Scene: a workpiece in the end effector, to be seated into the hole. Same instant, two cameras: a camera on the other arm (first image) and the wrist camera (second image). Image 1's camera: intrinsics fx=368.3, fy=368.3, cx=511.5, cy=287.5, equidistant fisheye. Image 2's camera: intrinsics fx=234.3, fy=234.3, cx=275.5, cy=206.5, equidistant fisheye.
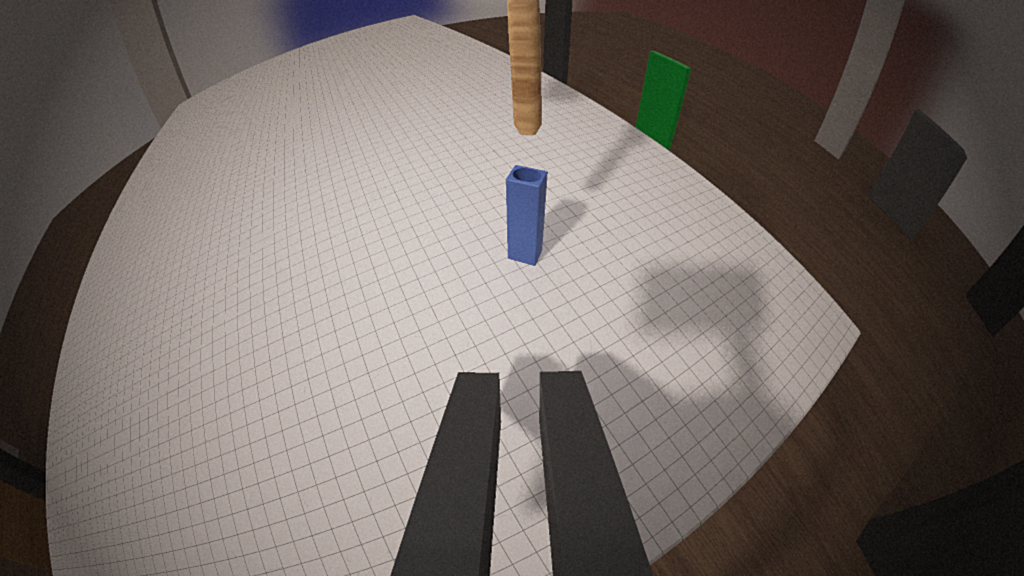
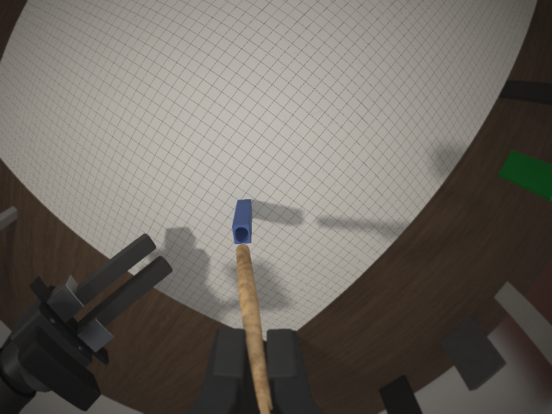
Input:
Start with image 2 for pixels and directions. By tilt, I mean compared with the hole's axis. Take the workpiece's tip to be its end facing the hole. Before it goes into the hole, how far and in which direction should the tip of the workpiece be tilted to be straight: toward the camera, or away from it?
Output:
6° toward the camera
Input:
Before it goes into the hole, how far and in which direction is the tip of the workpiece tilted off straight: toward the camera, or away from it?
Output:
6° away from the camera
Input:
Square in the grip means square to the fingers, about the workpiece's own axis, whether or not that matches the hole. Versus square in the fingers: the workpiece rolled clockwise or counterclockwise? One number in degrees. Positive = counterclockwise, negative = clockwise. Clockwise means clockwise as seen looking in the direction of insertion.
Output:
+7
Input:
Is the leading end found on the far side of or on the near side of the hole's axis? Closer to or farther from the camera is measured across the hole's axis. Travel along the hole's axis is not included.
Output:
Near side
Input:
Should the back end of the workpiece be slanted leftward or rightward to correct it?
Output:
It should be slanted leftward.
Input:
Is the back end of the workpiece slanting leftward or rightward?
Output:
It slants rightward.
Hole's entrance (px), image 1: (527, 174)
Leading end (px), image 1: (528, 133)
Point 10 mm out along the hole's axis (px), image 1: (527, 155)
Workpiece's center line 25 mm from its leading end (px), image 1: (526, 73)
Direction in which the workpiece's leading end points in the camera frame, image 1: [0.05, 0.70, 0.71]
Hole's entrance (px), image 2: (241, 234)
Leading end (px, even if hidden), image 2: (242, 249)
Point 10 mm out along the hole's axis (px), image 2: (240, 242)
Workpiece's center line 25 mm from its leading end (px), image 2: (245, 270)
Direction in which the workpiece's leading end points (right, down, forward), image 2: [-0.18, -0.30, 0.94]
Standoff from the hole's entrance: 19.6 mm
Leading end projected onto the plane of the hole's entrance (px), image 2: (244, 234)
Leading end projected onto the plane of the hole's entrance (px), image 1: (527, 172)
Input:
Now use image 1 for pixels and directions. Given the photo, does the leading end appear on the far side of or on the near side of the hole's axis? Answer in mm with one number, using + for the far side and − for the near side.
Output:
+1.8
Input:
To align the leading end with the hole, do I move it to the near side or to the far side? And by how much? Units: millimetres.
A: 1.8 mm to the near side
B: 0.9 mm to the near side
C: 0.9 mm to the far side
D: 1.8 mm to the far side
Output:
A
